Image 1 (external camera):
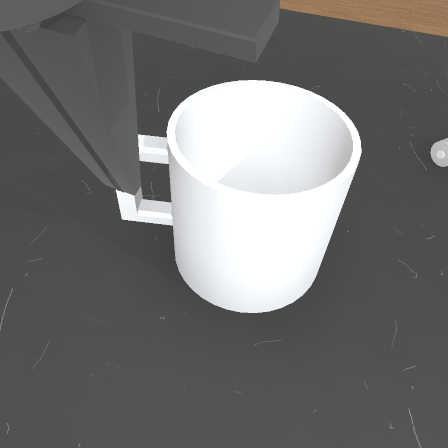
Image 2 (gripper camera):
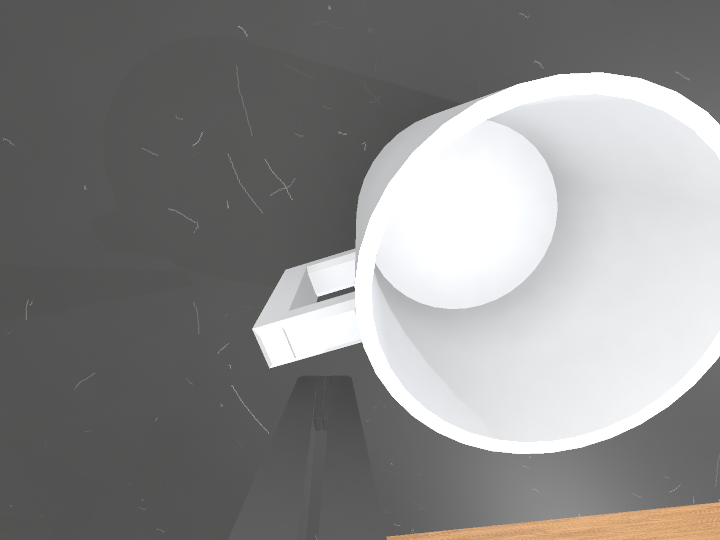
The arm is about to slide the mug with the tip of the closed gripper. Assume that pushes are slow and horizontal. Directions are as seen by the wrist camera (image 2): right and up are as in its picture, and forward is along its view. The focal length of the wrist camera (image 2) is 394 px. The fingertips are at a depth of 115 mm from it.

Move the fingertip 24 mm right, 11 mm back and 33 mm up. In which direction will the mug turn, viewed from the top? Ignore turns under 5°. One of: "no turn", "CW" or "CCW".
CW

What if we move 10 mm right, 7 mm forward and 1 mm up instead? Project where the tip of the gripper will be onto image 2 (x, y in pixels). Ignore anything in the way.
[360, 371]

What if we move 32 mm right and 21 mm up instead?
[433, 308]
